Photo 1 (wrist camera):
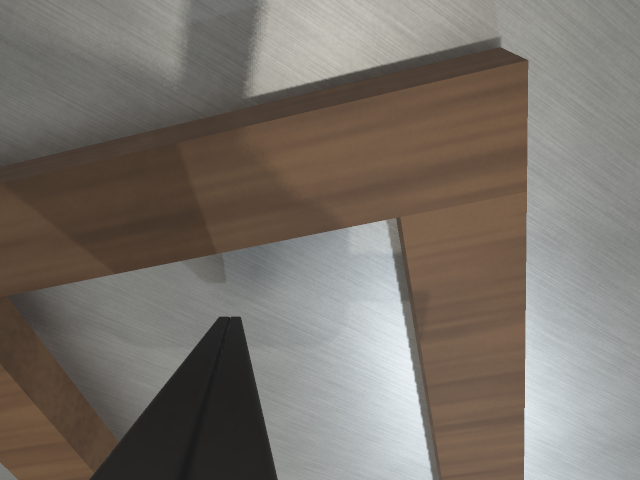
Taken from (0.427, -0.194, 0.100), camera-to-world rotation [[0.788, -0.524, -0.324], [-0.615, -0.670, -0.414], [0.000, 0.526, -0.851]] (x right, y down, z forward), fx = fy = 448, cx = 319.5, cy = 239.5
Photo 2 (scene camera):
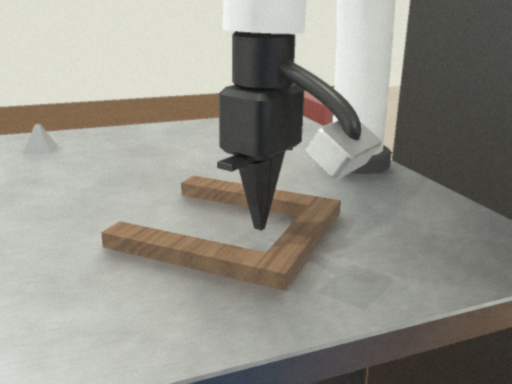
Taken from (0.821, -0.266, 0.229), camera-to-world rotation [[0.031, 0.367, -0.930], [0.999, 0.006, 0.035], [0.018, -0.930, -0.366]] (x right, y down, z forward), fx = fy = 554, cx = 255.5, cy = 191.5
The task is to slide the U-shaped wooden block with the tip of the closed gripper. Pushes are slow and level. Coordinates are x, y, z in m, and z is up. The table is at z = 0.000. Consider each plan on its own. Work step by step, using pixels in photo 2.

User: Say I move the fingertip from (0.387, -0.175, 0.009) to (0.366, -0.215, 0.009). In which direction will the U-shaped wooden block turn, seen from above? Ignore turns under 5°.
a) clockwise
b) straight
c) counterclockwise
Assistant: Center of mass: (247, 225)
Path: (340, 244) to (292, 233)
Looking along the push, its line passes 0.001 m left of the center of mass.
That leaves almost no lever to turn it.
Answer: b

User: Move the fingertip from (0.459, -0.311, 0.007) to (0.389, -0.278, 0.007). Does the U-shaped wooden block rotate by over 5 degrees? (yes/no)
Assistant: Center of mass: (247, 225)
Path: (176, 291) to (222, 248)
Looking along the push, its line passes 0.001 m left of the center of mass.
That leaves almost no lever to turn it.
Answer: no

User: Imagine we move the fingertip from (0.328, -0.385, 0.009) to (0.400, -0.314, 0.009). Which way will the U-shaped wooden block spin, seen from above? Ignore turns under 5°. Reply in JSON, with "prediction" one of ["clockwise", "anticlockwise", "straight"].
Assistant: Center of mass: (247, 225)
Path: (113, 216) to (180, 251)
Looking along the push, its line passes 0.081 m right of the center of mass.
Pushing on the right turns it counterclockwise.
Answer: {"prediction": "anticlockwise"}

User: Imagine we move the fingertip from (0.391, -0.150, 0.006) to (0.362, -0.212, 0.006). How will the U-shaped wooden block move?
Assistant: Center of mass: (247, 225)
Path: (368, 250) to (295, 235)
Looking along the push, its line passes 0.002 m right of the center of mass.
That leaves almost no lever to turn it.
Answer: It slides along with almost no turn.

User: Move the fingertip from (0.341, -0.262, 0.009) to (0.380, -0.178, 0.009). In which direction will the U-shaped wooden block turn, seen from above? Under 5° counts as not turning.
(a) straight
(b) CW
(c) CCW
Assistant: Center of mass: (247, 225)
Path: (241, 222) to (335, 240)
The line of the push goes through the center of mass.
That leaves almost no lever to turn it.
Answer: a

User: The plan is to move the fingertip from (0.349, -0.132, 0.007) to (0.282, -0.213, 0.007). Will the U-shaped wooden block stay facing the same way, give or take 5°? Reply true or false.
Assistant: Center of mass: (247, 225)
Path: (377, 228) to (287, 200)
Looking along the push, its line passes 0.075 m right of the center of mass.
Pushing on the right turns it counterclockwise.
Answer: false

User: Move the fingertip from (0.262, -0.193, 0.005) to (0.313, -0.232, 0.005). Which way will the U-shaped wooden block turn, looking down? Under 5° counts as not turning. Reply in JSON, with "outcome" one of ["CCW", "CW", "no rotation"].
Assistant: Center of mass: (247, 225)
Path: (303, 196) to (271, 215)
Looking along the push, its line passes 0.001 m left of the center of mass.
That leaves almost no lever to turn it.
Answer: {"outcome": "no rotation"}

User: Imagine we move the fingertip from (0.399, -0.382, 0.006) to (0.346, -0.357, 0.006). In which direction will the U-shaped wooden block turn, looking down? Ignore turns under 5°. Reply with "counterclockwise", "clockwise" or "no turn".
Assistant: Center of mass: (247, 225)
Path: (100, 253) to (139, 227)
Looking along the push, its line passes 0.091 m left of the center of mass.
Pushing on the left turns it clockwise.
Answer: clockwise
